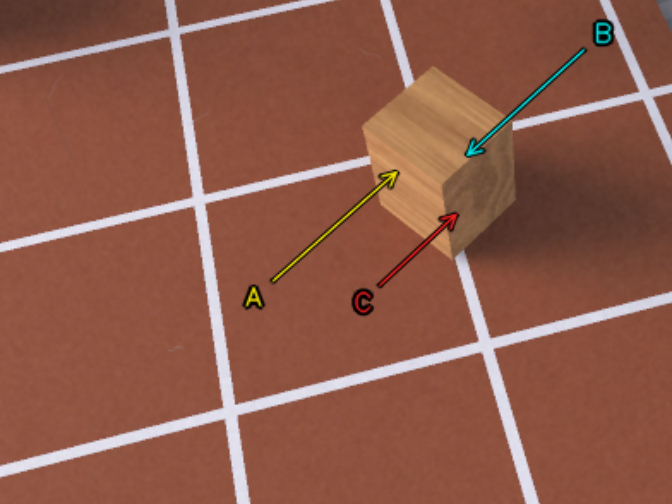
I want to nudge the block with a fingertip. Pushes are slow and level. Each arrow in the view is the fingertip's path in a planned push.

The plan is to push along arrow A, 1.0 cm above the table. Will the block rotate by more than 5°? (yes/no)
yes
